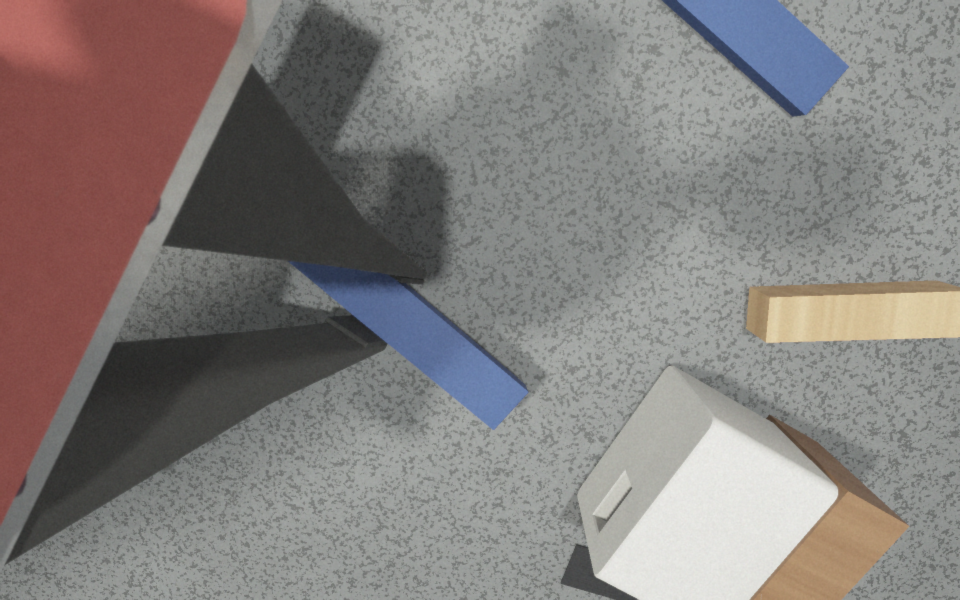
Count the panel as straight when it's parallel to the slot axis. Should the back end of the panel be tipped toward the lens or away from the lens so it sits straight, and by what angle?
Away from the lens, 5°
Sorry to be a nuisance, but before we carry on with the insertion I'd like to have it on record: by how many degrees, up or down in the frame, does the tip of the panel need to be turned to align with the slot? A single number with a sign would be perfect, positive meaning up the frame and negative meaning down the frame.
+10°
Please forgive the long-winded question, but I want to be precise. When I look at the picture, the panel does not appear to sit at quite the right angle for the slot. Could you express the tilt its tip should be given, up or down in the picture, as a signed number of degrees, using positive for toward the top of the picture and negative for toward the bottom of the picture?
+10°
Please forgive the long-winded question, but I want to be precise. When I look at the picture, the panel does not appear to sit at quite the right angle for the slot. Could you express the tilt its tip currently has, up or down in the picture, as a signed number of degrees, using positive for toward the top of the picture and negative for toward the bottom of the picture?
-10°
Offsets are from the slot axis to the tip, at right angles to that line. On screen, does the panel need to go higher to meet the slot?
No
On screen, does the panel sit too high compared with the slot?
Yes
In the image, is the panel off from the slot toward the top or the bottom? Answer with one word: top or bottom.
top
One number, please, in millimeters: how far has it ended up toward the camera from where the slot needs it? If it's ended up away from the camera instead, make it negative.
-4.8 mm
